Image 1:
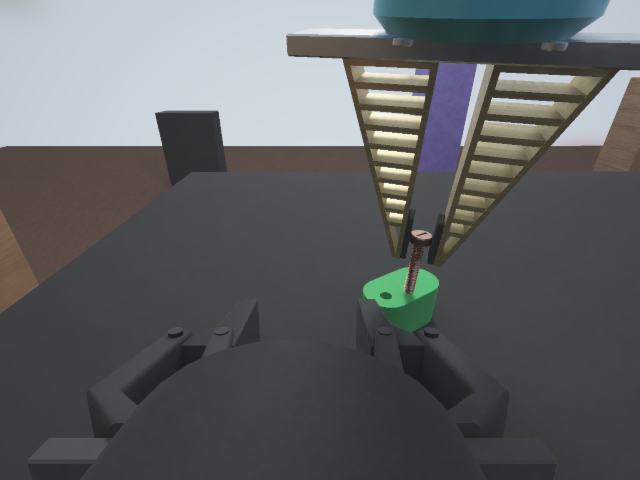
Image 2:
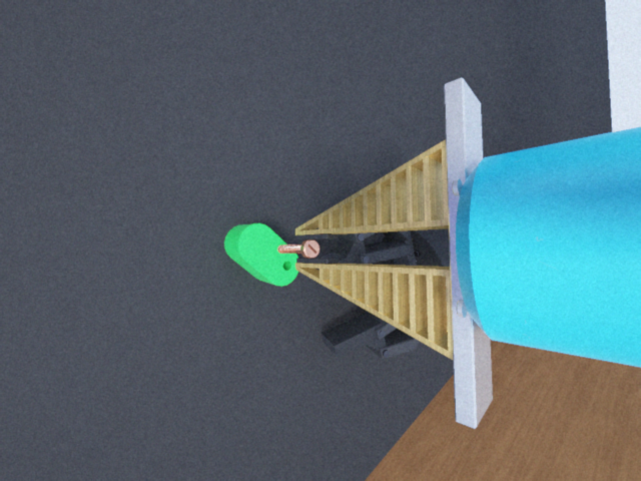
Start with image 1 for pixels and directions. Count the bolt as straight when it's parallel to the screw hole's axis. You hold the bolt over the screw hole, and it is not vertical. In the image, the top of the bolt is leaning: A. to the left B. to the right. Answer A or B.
B
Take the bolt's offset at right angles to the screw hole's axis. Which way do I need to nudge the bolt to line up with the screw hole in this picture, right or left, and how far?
Left, 10.1 mm
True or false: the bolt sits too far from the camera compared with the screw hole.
True
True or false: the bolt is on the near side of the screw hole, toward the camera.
False
